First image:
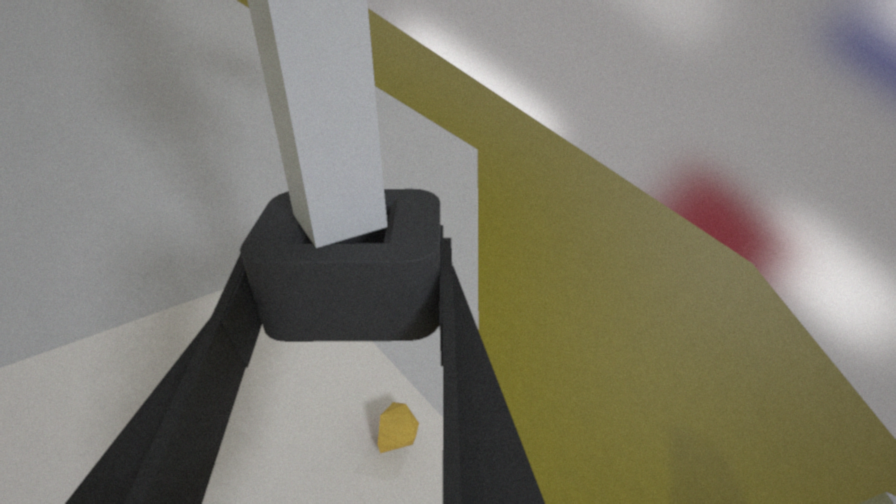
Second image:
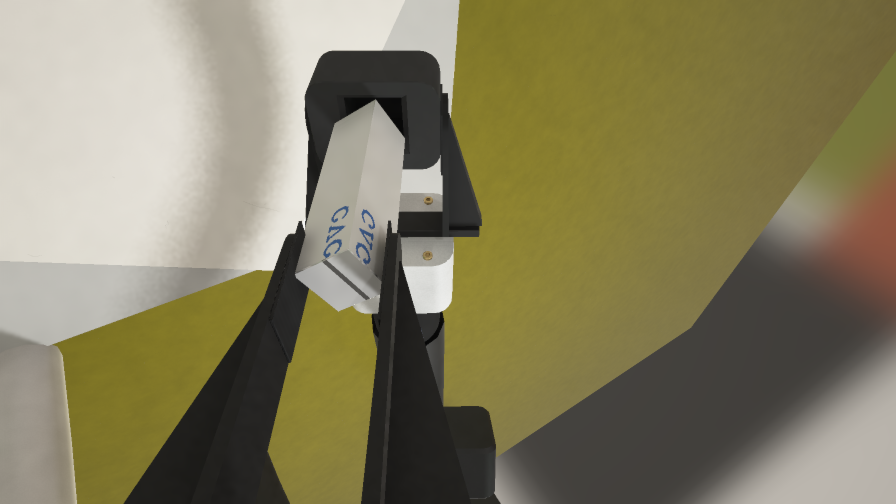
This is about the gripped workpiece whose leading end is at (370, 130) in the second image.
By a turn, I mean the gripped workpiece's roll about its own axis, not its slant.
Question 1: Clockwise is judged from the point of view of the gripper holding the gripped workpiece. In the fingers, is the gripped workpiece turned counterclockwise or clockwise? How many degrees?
31 degrees counterclockwise
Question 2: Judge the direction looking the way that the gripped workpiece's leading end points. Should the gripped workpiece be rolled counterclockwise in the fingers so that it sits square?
No
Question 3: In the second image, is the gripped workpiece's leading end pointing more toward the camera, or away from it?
Away
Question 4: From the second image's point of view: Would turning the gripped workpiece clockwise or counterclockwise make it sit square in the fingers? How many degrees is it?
31 degrees clockwise
